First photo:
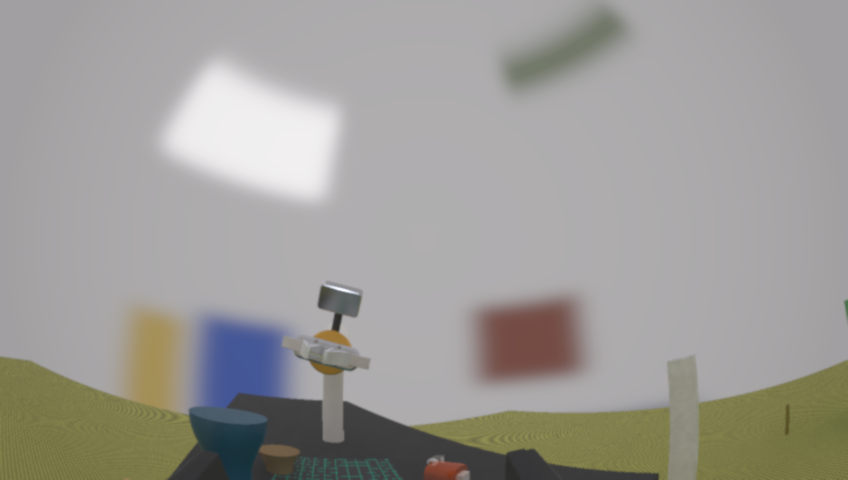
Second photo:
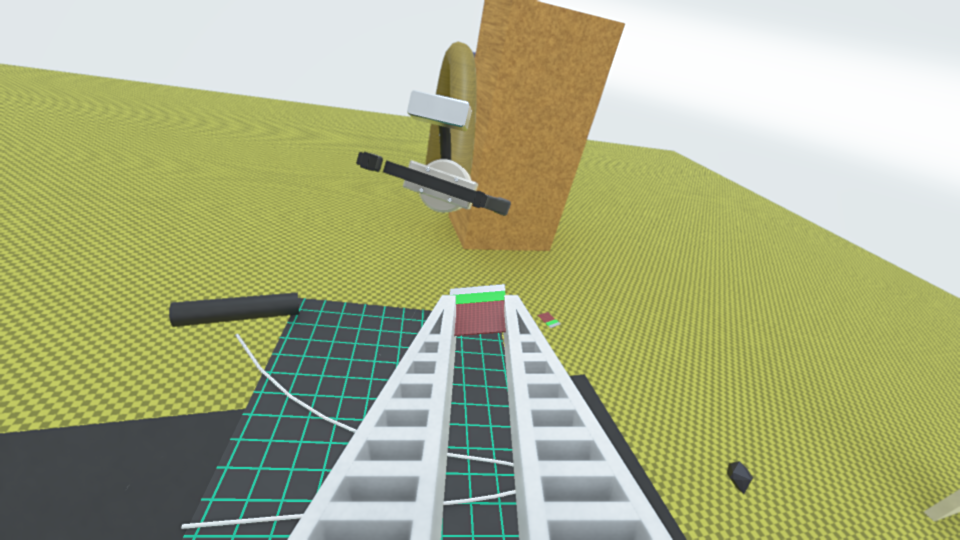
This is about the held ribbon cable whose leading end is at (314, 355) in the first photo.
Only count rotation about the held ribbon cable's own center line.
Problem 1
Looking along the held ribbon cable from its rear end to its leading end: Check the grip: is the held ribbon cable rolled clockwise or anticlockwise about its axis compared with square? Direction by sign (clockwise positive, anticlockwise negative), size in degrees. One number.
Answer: -6
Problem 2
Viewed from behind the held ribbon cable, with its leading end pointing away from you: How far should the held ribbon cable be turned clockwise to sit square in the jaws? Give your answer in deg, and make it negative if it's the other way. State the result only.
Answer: +6
